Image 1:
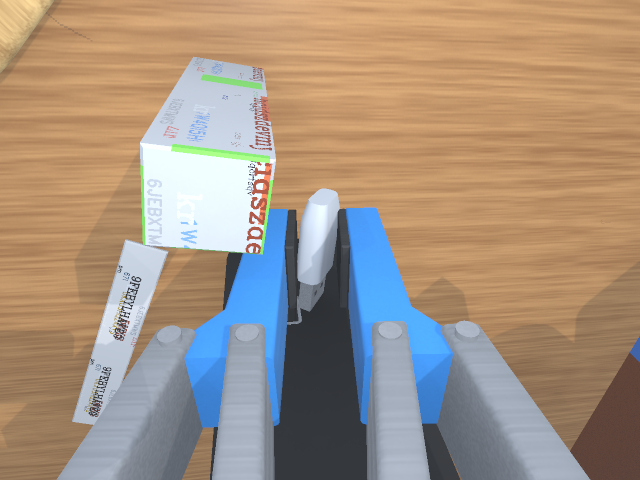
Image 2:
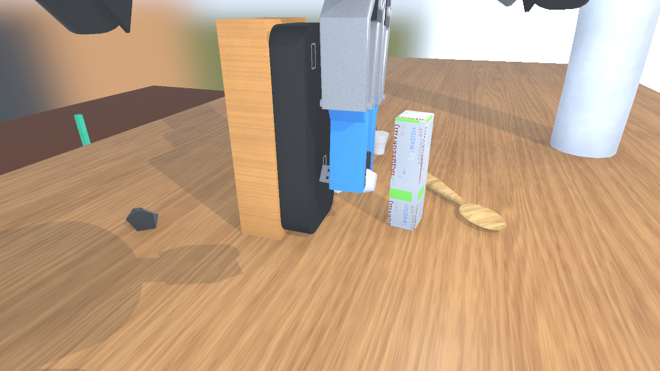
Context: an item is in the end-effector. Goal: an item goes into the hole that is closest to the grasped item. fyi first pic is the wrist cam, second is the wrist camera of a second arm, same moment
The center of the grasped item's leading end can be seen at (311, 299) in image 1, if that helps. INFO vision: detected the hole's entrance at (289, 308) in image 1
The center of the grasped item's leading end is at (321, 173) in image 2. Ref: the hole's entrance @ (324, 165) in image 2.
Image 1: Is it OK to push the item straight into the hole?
Not yet. Swing the item's tail end 4 degrees to the left, pivoting on its tip. Turn it 31 degrees anticlockwise, as seen from its tail end. Move the item 7 mm to the left and 4 mm nearer to the camera. Then guide it straight in.
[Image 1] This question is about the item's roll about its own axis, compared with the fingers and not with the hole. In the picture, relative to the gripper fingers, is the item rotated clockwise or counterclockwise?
It's rotated clockwise.
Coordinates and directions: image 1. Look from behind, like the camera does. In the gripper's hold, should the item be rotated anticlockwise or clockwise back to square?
It should be rotated anticlockwise by 24 degrees.
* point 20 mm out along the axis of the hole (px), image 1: (288, 259)
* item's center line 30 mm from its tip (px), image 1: (320, 223)
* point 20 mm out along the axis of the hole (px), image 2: (351, 168)
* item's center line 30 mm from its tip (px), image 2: (361, 180)
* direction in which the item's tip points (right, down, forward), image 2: [-0.92, -0.17, 0.35]
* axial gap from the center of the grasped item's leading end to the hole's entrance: 1 mm
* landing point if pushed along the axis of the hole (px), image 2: (321, 173)
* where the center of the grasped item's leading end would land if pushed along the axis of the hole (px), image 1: (311, 301)
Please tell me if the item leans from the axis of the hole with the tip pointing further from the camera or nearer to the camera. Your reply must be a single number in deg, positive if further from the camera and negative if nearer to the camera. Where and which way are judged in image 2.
4
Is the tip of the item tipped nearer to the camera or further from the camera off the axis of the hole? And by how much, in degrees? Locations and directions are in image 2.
further, 4 degrees
